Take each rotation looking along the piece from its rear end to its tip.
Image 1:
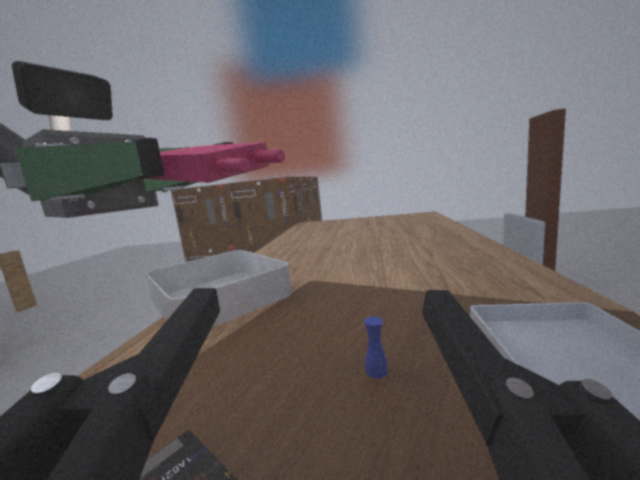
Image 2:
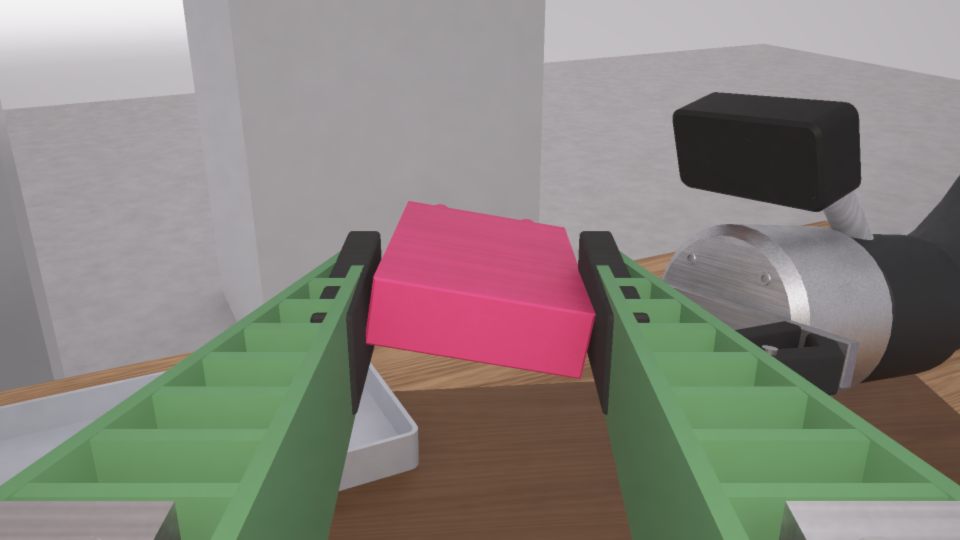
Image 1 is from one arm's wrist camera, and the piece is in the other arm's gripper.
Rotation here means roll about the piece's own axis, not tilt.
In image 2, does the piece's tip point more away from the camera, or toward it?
Away

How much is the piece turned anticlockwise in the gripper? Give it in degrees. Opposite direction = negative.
-9.8
